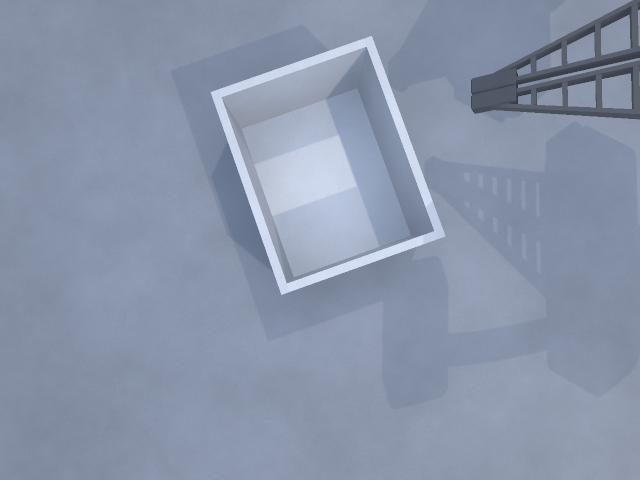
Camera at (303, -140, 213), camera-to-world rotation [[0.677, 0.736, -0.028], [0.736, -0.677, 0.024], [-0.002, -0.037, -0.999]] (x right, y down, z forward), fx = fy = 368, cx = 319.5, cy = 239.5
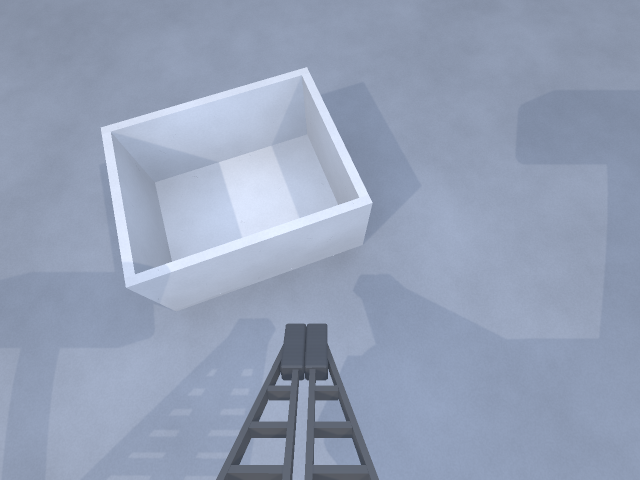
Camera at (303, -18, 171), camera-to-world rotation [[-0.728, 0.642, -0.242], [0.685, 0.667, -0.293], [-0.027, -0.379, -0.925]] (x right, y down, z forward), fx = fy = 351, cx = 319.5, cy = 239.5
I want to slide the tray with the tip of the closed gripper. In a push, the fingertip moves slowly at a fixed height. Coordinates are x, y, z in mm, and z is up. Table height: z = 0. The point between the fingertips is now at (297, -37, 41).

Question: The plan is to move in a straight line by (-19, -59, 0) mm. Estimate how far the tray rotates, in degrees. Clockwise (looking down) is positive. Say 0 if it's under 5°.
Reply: 0

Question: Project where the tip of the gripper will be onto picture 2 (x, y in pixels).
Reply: (246, 195)

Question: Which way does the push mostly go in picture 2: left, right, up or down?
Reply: up

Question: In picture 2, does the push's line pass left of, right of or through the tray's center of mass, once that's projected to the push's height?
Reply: Through it

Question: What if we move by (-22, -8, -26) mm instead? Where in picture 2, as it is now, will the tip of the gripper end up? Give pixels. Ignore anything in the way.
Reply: (334, 290)
